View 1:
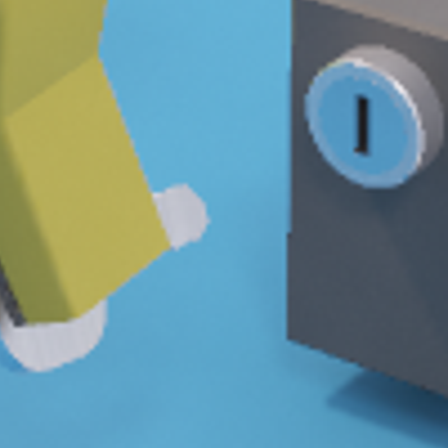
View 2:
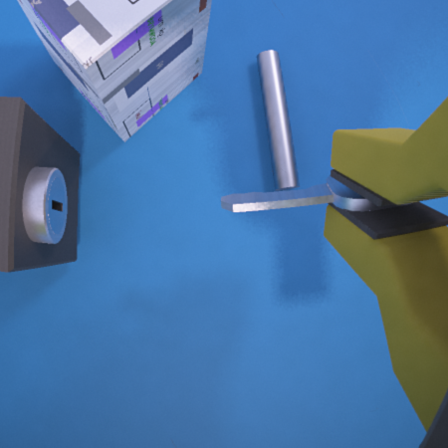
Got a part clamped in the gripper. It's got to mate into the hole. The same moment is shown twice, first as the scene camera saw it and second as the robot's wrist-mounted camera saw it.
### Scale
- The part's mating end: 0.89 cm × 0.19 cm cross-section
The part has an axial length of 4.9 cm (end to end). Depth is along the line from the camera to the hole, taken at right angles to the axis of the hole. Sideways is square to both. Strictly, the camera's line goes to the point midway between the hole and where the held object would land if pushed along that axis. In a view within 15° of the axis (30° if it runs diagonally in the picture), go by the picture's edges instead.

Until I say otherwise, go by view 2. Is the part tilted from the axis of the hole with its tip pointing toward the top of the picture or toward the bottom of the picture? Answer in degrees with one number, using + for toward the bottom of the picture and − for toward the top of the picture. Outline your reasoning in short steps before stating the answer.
Tip at x=221, y=202
30 mm back along its center line: x=344, y=190
If it were straight, that would be at x=338, y=195
The difference has a component of 3.9 px toward the top of the picture
At about 3.94 px/mm, that's 3.9 / 3.94 = 1.0 mm
Its rear end leans asin(1.0 / 30) = 2° that way, so its tip points toward the bottom of the picture
=> 2

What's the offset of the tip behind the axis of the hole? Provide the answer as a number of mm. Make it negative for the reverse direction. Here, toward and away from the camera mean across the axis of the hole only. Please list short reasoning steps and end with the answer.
View 2: tip at x=221, y=202, hole at x=57, y=206
View 1: tip at x=200, y=213, hole at x=362, y=125
Let g be the gap along the axis, d the offset away from view 2's camera, and s the offset downward in view 2
s ≈ -1.6 mm
In view 2 it looks 38.4 mm out along the axis: 0.95 g + 0.3 d = 38.4
In view 1 it looks -2.6 mm across the axis (down is positive): 0.77 d - 0.64 s = -2.6
Solving: g = 41.9 mm, d = -4.7 mm
=> -4.7

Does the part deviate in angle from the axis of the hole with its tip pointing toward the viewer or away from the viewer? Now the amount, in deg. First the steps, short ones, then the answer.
Tip at x=221, y=202
30 mm back along its center line: x=344, y=190
If it were straight, that would be at x=338, y=195
The difference has a component of 9.2 px toward the viewer
At about 1.54 px/mm, that's 9.2 / 1.54 = 6.0 mm
Its rear end leans asin(6.0 / 30) = 12° that way, so its tip points away from the viewer
=> Away, 12°

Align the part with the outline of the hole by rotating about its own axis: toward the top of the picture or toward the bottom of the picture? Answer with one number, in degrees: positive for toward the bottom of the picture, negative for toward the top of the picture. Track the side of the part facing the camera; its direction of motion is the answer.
-25
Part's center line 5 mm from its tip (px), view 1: x=179, y=221
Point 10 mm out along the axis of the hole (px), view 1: x=323, y=152
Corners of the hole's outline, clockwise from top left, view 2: x=51, y=199, x=62, y=203, x=62, y=211, x=51, y=209
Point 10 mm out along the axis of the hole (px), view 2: x=94, y=208
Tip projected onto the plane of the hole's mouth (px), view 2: x=51, y=199
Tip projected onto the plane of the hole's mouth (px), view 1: x=371, y=97

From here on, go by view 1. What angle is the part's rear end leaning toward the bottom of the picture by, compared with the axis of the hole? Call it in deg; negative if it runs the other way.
-8

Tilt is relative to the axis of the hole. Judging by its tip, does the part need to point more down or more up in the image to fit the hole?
up

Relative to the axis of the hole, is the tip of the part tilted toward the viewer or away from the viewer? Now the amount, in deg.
Away, 9°

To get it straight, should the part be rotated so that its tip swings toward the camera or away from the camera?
Toward the camera
